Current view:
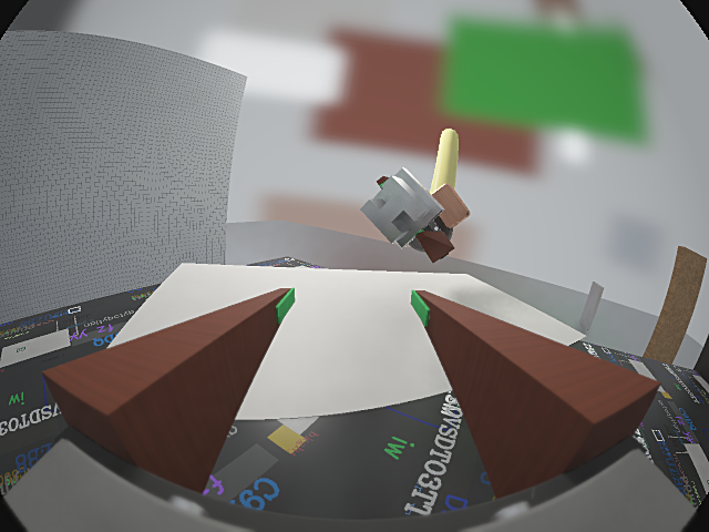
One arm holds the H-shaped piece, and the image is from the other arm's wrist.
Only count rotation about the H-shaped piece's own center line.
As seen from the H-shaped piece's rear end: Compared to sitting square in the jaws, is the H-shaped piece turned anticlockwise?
no
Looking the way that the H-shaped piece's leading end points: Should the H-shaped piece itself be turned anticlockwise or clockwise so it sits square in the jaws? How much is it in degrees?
6 degrees anticlockwise
